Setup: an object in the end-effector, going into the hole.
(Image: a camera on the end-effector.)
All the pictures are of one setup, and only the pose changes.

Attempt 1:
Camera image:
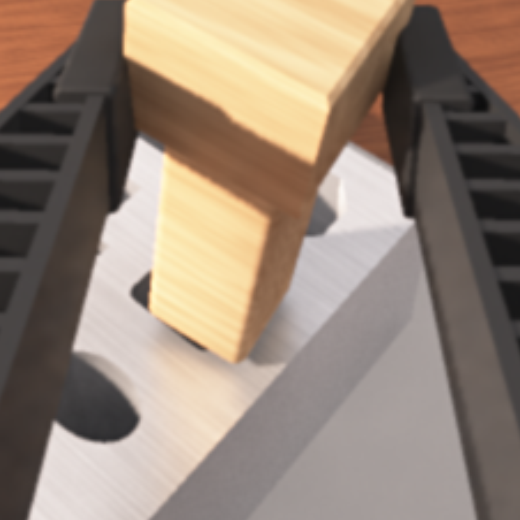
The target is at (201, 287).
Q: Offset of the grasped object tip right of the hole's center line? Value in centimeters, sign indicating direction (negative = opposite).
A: 0.39
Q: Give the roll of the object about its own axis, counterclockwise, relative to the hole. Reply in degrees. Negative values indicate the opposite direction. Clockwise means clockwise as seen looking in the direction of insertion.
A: 10
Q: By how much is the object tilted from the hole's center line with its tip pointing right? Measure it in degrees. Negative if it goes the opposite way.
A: -6
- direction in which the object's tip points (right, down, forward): [-0.14, 0.68, 0.72]

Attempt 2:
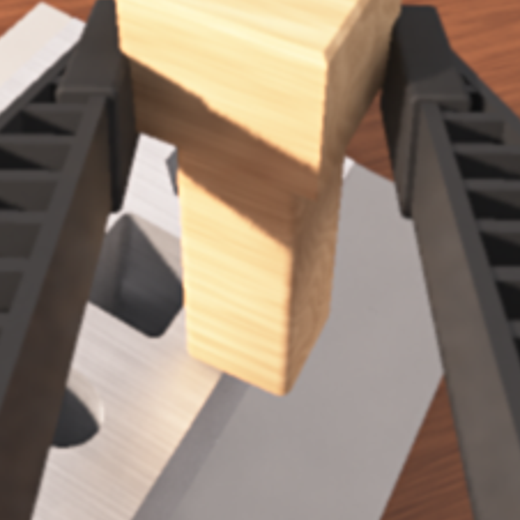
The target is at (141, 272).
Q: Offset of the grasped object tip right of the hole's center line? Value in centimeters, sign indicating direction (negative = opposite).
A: 2.50
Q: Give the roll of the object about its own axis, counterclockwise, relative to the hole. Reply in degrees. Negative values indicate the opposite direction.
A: 2
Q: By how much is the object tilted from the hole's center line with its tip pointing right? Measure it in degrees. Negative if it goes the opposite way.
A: 8
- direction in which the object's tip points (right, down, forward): [-0.03, 0.77, 0.64]

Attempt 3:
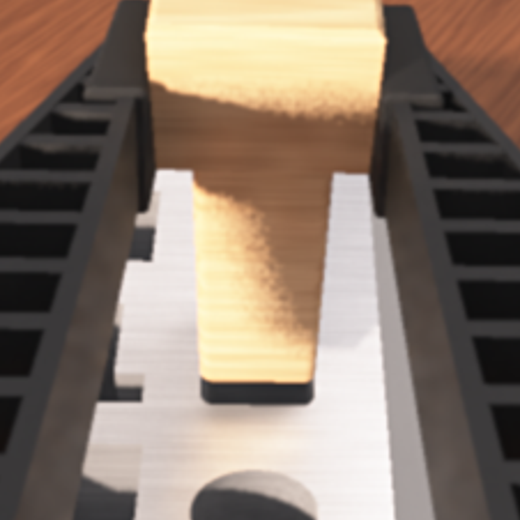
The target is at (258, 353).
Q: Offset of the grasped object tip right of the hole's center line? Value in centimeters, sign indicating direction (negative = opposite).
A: 0.00
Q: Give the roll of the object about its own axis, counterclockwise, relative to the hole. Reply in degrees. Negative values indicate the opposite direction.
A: 0
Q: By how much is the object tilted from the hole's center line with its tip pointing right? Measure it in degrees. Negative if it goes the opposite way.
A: 0
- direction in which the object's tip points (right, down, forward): [-0.03, 0.77, 0.64]

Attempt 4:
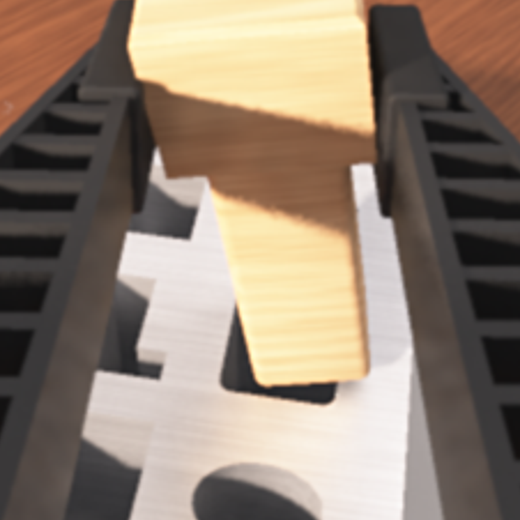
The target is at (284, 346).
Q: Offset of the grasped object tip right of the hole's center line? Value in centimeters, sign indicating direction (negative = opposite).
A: 0.52
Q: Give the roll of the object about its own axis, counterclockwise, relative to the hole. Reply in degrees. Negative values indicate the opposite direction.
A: 8
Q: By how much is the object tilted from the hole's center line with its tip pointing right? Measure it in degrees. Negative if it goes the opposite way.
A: 8
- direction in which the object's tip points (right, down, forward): [0.11, 0.77, 0.63]

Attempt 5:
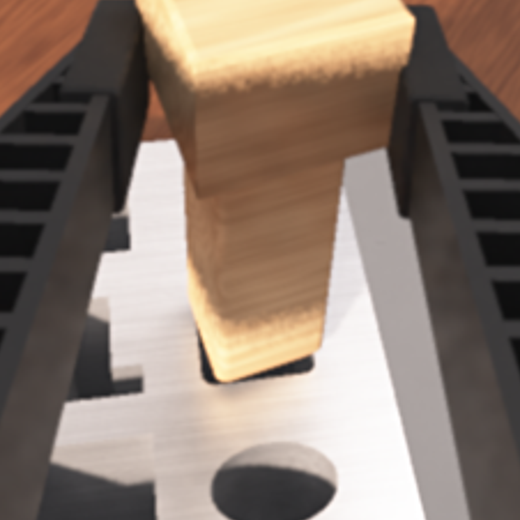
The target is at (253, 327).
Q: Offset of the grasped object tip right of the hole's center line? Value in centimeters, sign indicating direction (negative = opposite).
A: 0.02
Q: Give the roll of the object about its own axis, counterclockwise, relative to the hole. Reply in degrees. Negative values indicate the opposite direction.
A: 12
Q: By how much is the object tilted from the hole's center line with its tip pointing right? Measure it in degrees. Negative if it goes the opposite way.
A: 0
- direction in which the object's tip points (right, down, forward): [-0.04, 0.74, 0.67]

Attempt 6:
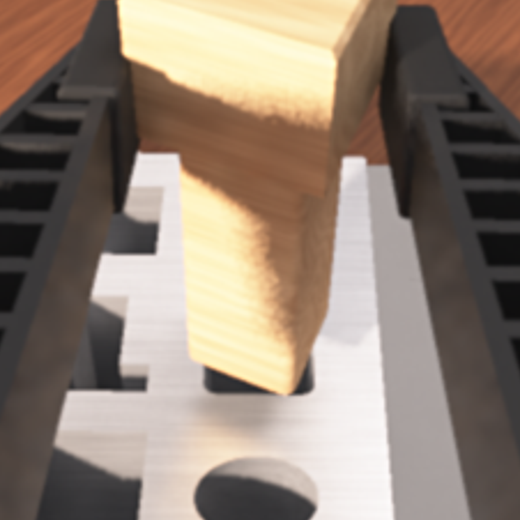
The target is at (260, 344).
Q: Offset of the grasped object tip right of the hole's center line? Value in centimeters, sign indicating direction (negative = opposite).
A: 0.00
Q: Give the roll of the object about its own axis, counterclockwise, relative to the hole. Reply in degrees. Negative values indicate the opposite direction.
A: -22
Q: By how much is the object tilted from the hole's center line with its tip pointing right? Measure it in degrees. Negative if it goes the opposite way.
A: 0
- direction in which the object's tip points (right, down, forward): [-0.03, 0.77, 0.64]
